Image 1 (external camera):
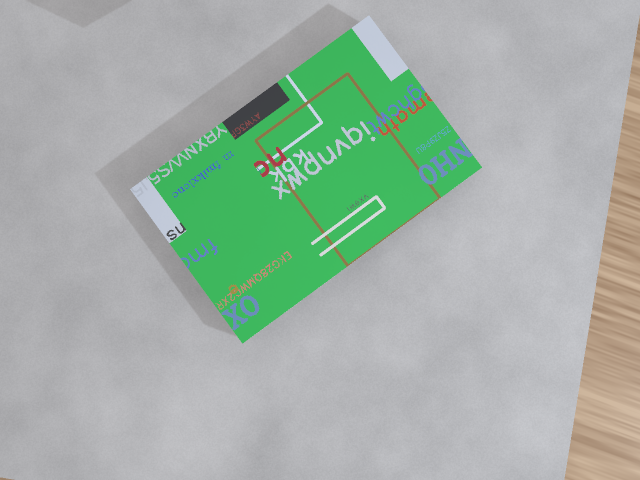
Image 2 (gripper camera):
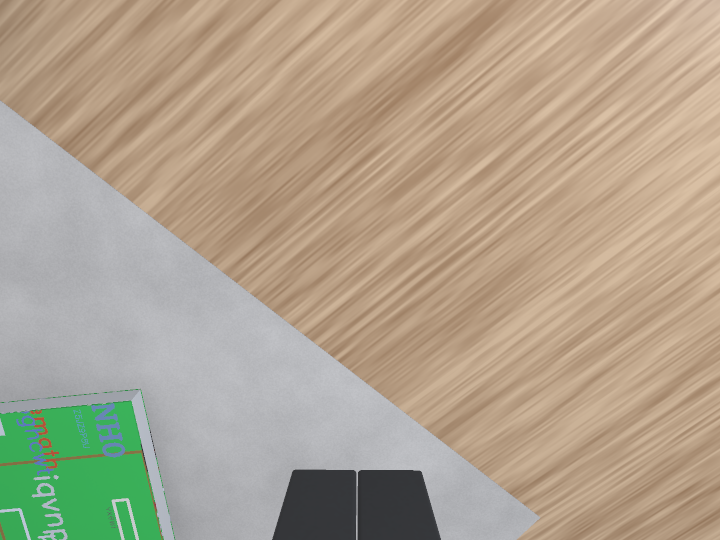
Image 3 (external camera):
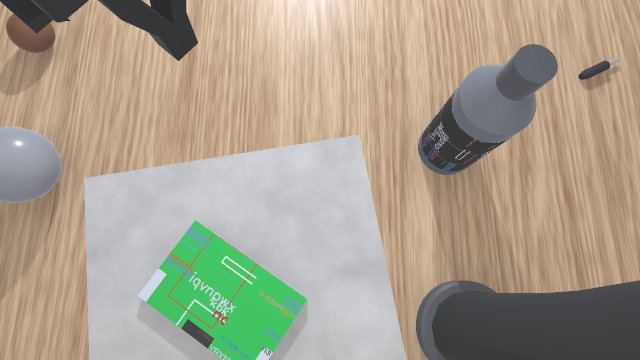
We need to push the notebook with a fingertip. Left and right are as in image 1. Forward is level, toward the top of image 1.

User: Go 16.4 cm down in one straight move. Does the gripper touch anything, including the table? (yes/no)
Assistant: yes
